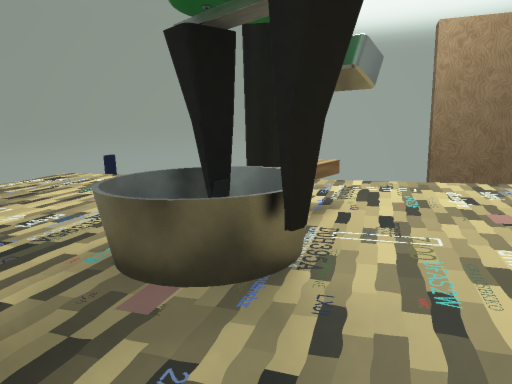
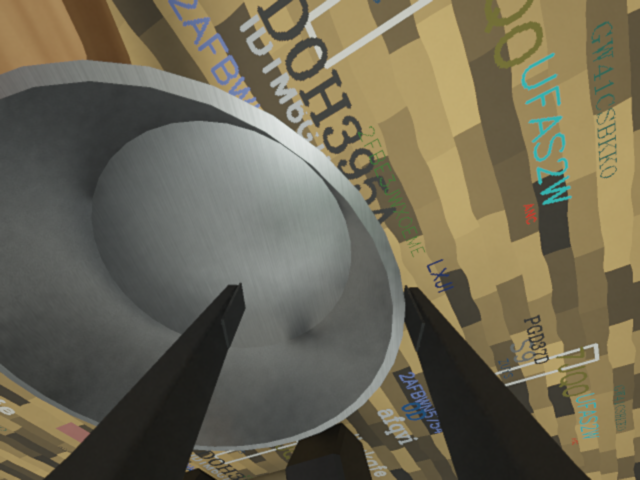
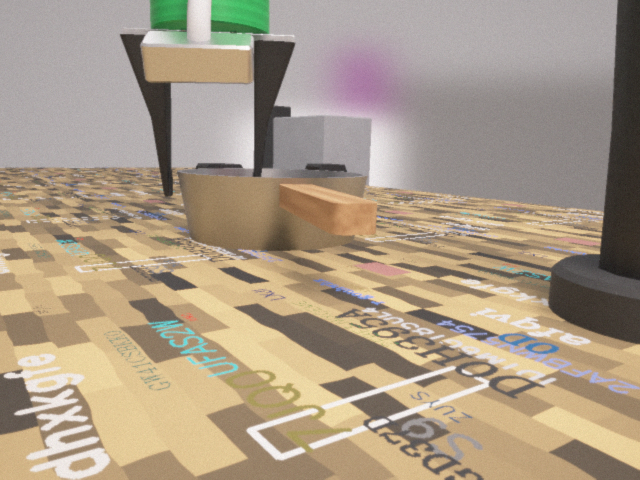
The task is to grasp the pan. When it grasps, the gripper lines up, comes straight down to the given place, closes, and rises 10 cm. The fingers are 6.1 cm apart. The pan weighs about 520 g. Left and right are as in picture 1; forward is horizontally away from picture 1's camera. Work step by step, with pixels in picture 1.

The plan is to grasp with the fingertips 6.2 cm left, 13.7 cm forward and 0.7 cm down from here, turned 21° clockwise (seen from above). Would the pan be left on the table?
Open fingertips: (184, 186) and (197, 196)
Their height above the table: 2.2 cm
Way in: a finger hits the pan at (190, 167).
Answer: Yes.
